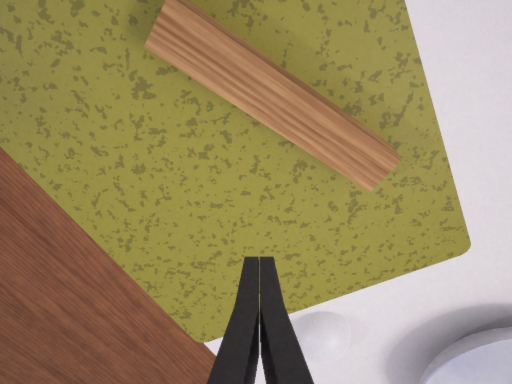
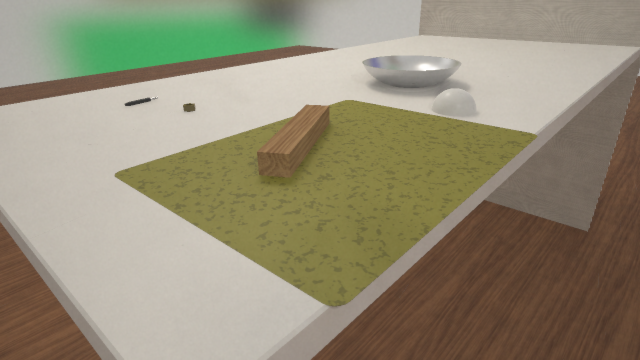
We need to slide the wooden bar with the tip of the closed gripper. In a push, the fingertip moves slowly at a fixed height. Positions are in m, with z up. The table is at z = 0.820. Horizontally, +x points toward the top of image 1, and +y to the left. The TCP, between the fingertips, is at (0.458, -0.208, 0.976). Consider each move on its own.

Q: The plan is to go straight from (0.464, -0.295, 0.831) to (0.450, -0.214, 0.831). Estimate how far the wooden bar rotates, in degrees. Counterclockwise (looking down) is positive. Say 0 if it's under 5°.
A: -32

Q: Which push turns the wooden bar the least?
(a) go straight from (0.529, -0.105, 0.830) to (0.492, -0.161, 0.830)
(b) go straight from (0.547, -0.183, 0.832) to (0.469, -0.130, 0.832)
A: (a)

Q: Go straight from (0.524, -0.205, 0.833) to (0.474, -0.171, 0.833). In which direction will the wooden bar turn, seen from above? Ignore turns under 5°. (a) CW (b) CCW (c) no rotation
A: b

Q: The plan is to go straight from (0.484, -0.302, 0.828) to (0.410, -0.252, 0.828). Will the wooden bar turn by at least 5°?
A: Yes.

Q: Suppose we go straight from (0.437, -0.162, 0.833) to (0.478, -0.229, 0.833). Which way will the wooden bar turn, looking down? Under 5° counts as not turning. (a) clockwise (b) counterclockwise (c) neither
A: a
